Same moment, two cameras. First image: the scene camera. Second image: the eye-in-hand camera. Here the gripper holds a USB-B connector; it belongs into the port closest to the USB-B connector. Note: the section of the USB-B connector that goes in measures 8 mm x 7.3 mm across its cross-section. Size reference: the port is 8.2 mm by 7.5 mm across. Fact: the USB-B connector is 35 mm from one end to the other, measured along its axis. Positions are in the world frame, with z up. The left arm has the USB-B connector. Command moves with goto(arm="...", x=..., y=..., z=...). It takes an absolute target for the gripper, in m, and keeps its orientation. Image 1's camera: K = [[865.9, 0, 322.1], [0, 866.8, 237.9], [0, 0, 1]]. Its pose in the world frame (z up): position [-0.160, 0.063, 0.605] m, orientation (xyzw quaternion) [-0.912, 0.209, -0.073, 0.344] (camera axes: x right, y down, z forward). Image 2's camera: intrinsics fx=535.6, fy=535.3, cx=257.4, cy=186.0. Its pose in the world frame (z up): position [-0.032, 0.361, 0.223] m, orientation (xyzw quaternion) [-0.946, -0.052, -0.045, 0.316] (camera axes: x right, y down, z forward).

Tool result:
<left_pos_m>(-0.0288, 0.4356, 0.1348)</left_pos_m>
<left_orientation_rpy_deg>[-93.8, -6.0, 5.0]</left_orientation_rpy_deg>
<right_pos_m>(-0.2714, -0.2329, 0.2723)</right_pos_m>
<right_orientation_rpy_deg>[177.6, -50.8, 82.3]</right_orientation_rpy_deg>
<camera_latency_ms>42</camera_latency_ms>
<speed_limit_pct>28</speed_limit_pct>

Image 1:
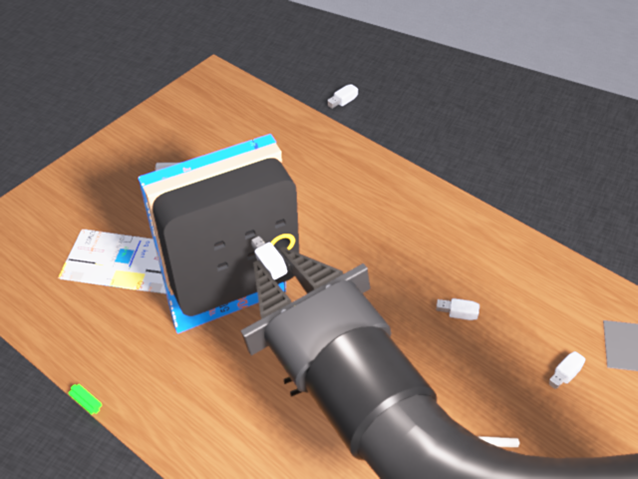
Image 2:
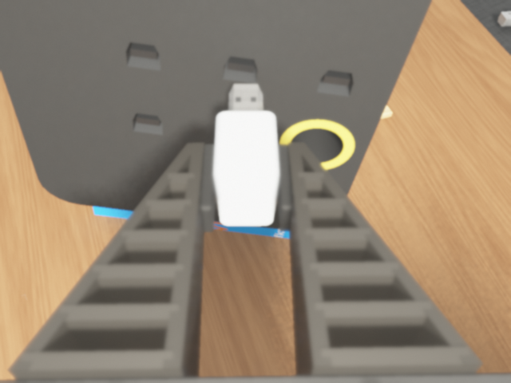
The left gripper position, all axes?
(-0.0288, 0.4356, 0.1348)
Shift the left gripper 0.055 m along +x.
goto(arm="left", x=0.0262, y=0.4356, z=0.1348)
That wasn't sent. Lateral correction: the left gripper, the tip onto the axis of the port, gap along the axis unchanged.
goto(arm="left", x=-0.0308, y=0.4356, z=0.1372)
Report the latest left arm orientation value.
[-93.8, -6.0, 5.0]
